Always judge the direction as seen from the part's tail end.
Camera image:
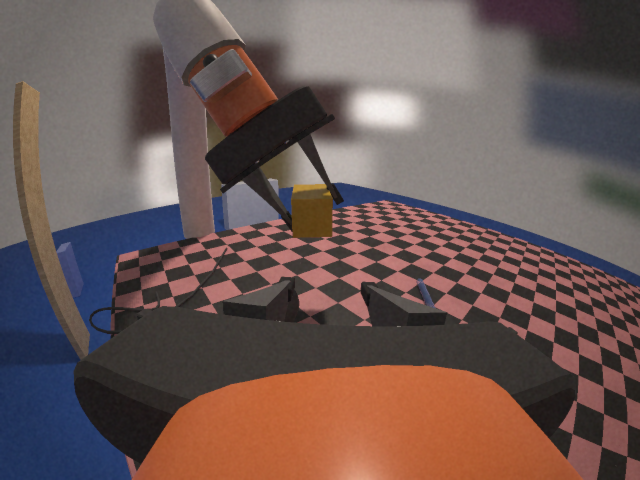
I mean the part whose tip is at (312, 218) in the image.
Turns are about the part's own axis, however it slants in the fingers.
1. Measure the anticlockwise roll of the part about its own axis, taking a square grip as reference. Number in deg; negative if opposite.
+31.8
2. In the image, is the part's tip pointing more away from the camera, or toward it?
Toward
